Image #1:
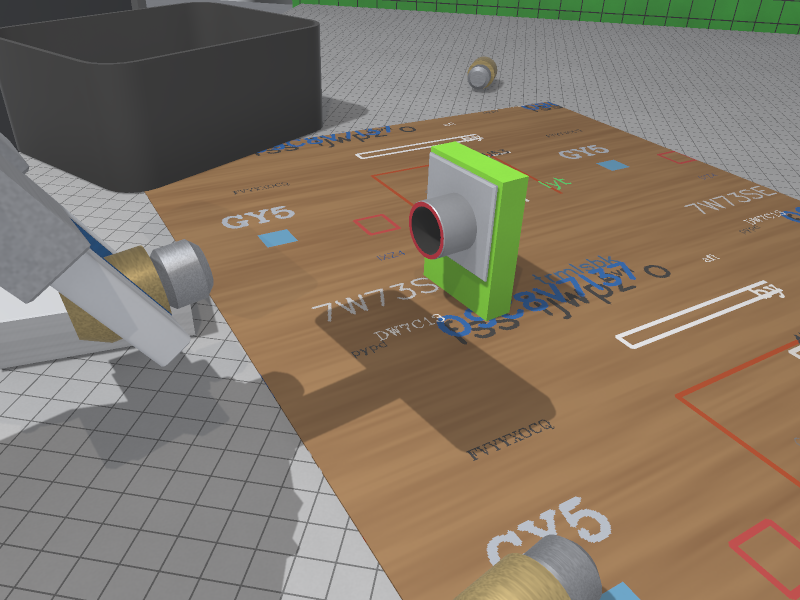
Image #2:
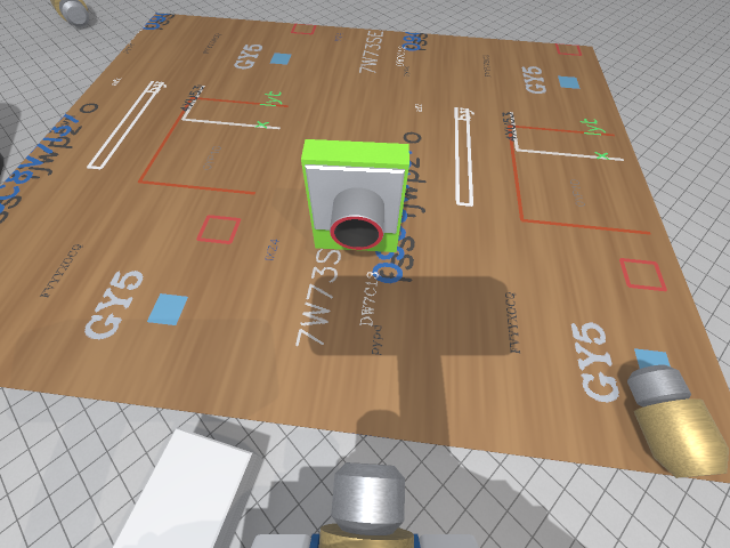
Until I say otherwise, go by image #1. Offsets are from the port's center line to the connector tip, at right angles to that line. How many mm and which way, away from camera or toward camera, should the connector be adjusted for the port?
15.0 mm away from the camera.
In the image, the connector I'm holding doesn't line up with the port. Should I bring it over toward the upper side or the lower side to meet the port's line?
lower
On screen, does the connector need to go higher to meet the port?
No
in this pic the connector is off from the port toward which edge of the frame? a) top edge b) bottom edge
a
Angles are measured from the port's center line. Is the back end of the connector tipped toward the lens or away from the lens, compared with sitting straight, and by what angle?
Away from the lens, 3.6°
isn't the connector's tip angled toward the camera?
yes
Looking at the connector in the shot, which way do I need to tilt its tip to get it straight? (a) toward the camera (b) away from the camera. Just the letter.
b
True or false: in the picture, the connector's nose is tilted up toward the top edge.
True
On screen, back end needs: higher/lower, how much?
Higher, 5.2°
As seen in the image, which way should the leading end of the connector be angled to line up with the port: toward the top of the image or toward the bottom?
bottom
